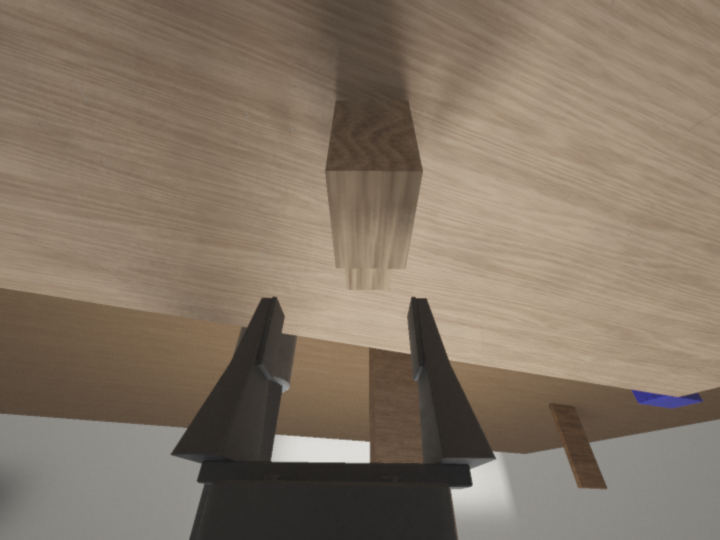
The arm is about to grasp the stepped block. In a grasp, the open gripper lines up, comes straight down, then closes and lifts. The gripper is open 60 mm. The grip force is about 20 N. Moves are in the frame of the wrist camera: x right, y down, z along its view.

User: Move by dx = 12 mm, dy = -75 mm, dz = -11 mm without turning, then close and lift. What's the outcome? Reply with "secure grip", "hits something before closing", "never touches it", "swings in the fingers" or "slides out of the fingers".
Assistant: secure grip
